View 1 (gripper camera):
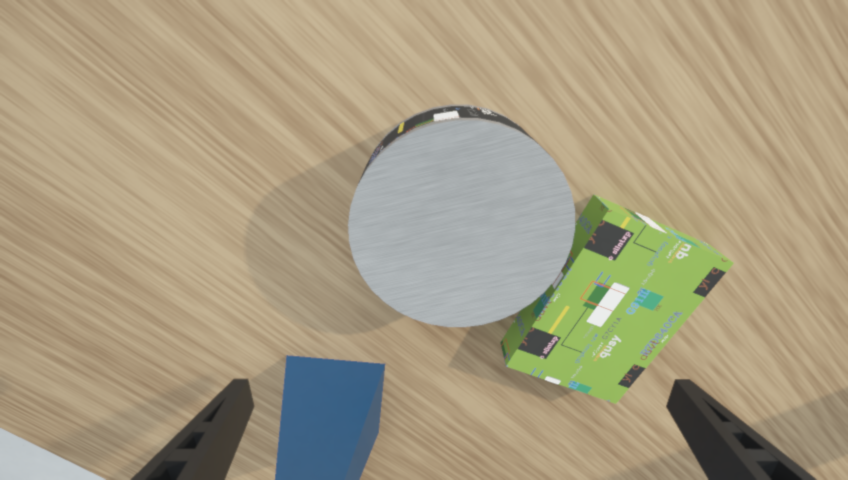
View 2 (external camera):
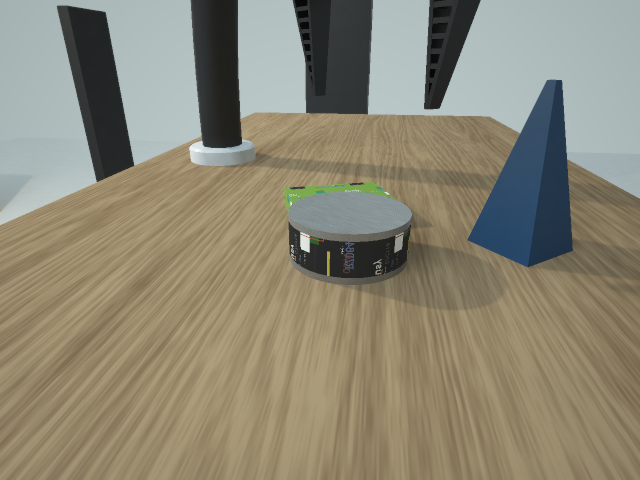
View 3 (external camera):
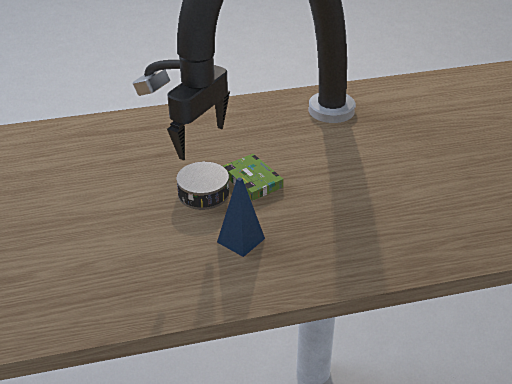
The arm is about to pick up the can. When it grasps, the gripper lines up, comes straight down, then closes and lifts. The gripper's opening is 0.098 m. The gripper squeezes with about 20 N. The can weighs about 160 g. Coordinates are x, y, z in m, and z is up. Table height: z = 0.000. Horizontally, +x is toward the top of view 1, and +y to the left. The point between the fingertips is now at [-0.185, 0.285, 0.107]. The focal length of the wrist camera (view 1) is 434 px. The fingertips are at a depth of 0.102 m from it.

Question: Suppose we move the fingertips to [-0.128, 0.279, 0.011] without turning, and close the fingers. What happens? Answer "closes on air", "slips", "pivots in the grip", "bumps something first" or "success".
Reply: closes on air
